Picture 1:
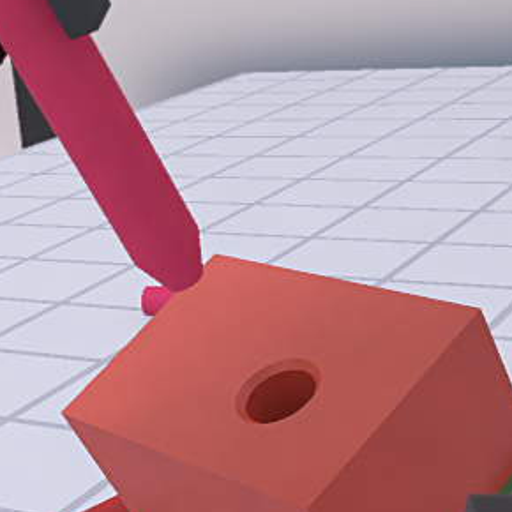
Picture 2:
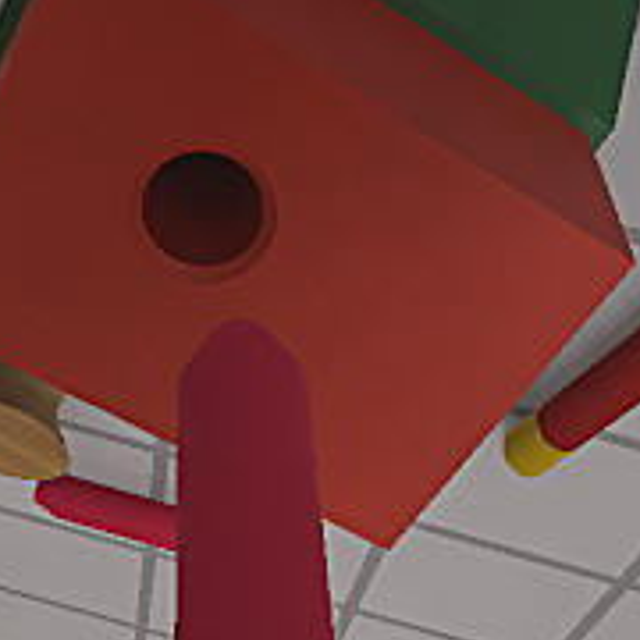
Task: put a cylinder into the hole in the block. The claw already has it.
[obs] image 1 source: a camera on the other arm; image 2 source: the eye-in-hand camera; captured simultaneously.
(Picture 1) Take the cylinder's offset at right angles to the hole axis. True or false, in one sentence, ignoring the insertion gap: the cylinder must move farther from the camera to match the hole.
False, it must not move farther from the camera.

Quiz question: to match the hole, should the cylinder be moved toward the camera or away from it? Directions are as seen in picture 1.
Toward it

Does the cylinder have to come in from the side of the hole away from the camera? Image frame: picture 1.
Yes

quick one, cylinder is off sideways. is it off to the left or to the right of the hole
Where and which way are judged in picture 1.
to the left

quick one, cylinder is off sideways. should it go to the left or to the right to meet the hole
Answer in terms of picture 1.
to the right

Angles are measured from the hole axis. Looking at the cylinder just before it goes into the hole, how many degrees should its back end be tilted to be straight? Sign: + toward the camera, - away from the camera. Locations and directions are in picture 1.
+4.8°

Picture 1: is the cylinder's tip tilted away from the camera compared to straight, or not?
no

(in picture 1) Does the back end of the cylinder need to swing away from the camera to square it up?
No
